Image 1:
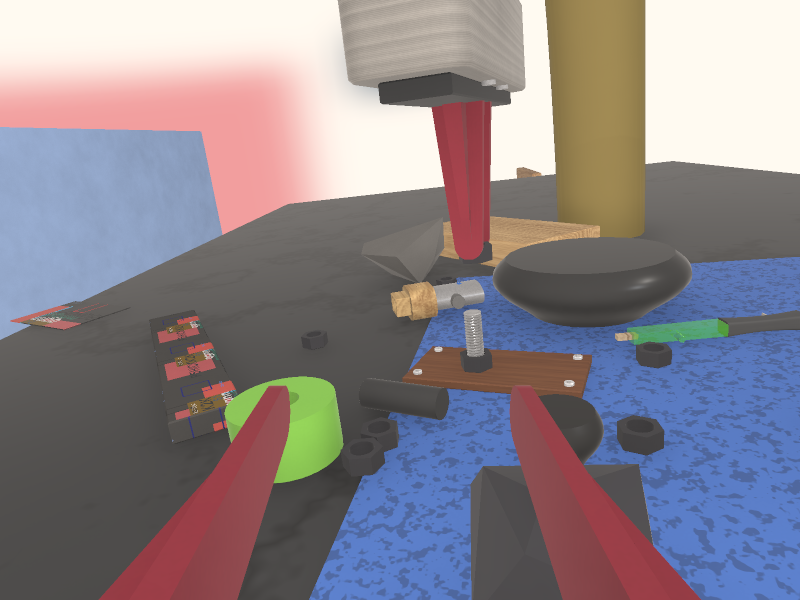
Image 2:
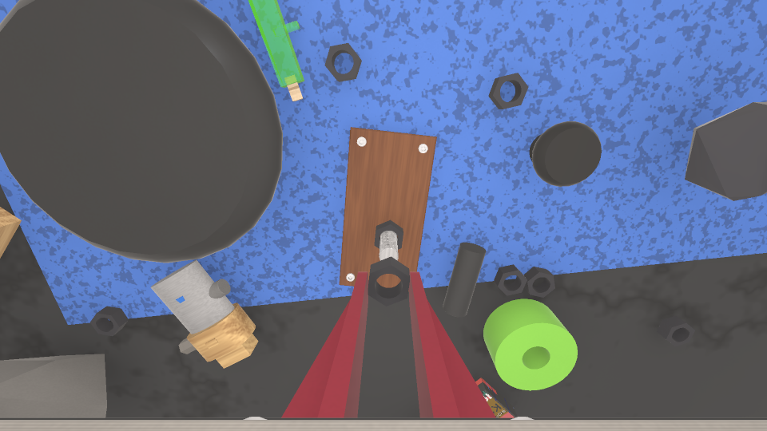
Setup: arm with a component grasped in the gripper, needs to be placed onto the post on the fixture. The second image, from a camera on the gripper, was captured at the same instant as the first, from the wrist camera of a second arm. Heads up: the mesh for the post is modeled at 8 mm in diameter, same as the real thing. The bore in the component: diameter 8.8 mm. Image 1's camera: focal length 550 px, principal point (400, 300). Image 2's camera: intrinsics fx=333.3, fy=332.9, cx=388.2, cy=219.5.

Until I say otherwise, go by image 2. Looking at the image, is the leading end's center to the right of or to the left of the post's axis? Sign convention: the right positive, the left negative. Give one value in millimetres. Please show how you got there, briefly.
Leading end at (388, 276), post at (388, 256)
Gap along the axis ≈ 23.2 mm
Pushed straight on, it lands at (388, 249)
Its miss has a component of 0.0 px to the left
Scale that way ≈ 2.48 px/mm
Offset = 0.0 / 2.48 = 0.0 mm
Answer: 0.0

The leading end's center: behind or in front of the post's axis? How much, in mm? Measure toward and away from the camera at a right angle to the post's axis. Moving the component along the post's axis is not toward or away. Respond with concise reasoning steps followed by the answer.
Image 2: leading end at (388, 276), post at (388, 256)
Image 1: leading end at (475, 260), post at (472, 311)
Let g be the gap along the axis, d the offset away from image 2's camera, and s the offset to the right in image 2
s ≈ 0.0 mm
In image 2 it looks 6.4 mm out along the axis: 0.41 g + 0.91 d = 6.4
In image 1 it looks 21.8 mm out along the axis: 0.95 g + 0.07 d - 0.3 s = 21.8
Solving: g = 23.2 mm, d = -3.4 mm
Answer: In front, 3.4 mm
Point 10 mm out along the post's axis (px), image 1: (470, 290)
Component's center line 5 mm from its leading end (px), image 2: (388, 283)
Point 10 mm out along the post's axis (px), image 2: (388, 267)
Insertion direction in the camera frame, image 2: [0.00, -0.31, 0.95]
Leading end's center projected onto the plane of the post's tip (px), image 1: (479, 311)

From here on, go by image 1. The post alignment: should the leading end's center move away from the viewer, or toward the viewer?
Away

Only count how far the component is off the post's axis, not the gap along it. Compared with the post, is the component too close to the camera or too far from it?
Too close

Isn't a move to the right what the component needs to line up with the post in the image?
No

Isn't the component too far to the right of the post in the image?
Yes
